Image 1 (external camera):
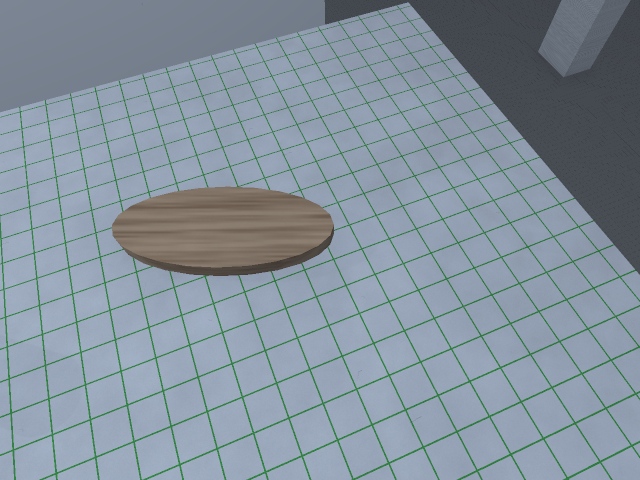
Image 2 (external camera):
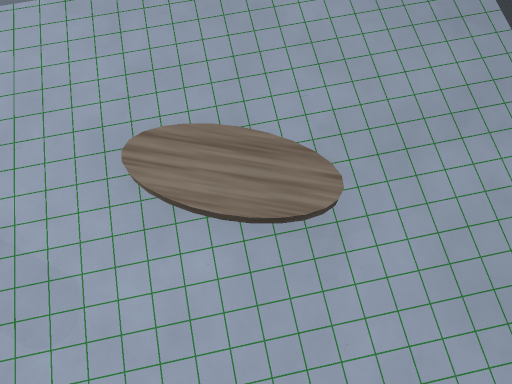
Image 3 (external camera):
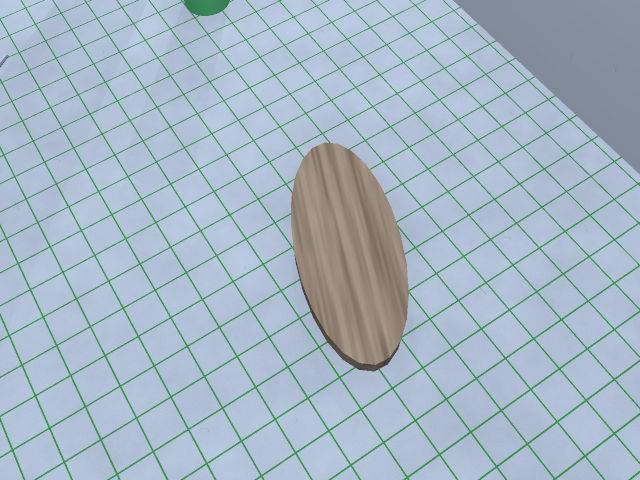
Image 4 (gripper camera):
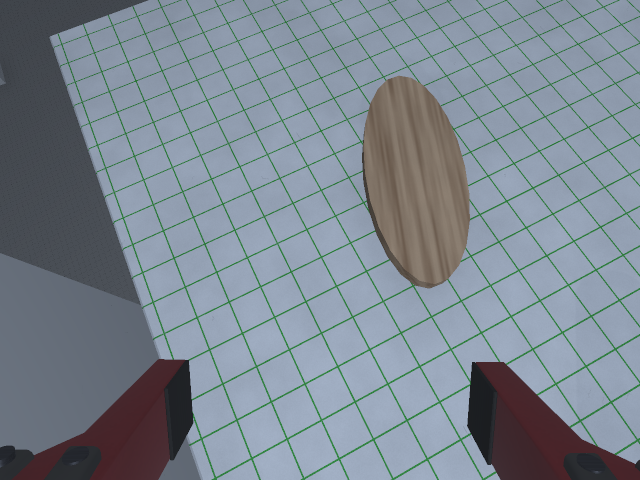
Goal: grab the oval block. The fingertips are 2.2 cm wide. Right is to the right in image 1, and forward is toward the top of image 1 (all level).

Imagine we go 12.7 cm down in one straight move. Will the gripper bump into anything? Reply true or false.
false
